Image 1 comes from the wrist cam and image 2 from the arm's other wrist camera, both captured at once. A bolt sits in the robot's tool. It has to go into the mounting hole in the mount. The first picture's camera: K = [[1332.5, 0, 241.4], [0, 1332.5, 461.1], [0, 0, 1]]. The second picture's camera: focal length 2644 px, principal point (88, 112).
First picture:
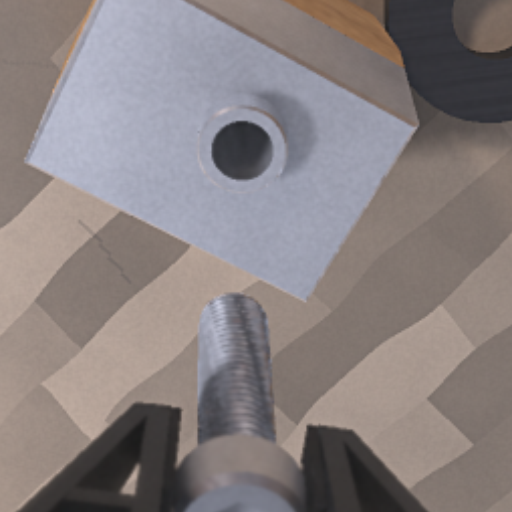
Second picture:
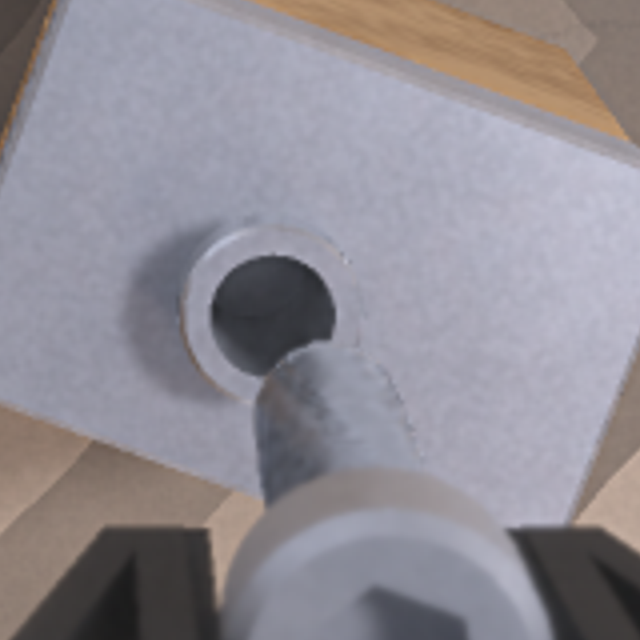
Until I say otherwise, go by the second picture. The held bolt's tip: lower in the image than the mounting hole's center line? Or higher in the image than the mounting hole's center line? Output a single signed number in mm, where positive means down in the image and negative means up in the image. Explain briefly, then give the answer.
Tip at (328, 413), mounting hole at (272, 317)
Gap along the axis ≈ 45.0 mm
Pushed straight in, it lands at (269, 271)
Its miss has a component of 45.4 px up in the image
Scale that way ≈ 14.21 px/mm
Offset = 45.4 / 14.21 = 3.2 mm
Answer: -3.2

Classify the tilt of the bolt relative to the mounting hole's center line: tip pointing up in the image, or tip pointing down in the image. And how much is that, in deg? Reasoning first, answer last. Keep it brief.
Tip at (328, 413)
30 mm back along its center line: (368, 587)
If it were straight, that would be at (394, 573)
The difference has a component of 14.1 px down in the image
At about 23.69 px/mm, that's 14.1 / 23.69 = 0.6 mm
Its tail end leans asin(0.6 / 30) = 1° that way, so its tip points up in the image
Answer: up, 1 degree

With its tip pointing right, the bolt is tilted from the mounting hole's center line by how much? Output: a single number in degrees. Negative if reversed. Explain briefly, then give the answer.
Tip at (328, 413)
30 mm back along its center line: (368, 587)
If it were straight, that would be at (394, 573)
The difference has a component of 25.1 px left
At about 24.27 px/mm, that's 25.1 / 24.27 = 1.0 mm
Its tail end leans asin(1.0 / 30) = 2° that way, so its tip points right
Answer: +2
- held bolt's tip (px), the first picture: (233, 322)
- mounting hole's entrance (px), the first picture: (242, 151)
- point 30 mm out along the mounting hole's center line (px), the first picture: (237, 240)
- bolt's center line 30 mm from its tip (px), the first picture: (237, 466)
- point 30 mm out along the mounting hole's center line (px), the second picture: (308, 411)
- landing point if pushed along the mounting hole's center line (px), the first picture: (240, 172)
